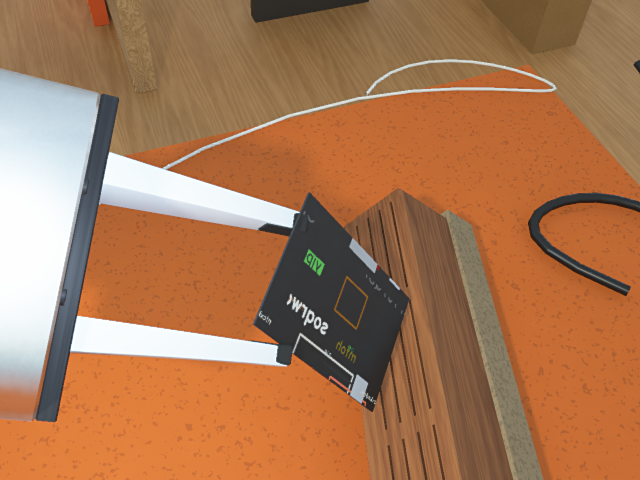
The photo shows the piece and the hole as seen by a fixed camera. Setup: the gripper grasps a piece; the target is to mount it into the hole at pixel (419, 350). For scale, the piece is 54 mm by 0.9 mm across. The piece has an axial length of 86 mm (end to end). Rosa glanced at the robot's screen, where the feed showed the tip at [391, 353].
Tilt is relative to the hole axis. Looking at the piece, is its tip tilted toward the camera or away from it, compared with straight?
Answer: away

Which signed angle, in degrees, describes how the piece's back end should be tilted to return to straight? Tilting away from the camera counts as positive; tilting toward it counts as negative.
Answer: +11°

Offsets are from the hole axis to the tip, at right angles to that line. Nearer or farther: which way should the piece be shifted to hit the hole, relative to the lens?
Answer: Nearer

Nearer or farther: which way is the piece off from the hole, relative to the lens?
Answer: Farther

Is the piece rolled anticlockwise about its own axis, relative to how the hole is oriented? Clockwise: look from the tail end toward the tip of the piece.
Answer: no

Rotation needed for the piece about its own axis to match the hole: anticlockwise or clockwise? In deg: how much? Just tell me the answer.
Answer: anticlockwise, 28°

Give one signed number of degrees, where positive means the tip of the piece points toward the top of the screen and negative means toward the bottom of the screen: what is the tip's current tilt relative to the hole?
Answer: -11

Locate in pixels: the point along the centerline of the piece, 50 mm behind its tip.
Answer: [333, 301]

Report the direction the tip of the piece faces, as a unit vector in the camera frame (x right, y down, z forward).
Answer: [0.52, 0.52, 0.68]

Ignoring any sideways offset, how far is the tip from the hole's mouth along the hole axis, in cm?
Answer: 0.91 cm

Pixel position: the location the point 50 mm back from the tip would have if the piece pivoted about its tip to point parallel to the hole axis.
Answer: [307, 316]

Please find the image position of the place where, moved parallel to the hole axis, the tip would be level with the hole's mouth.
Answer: [404, 359]
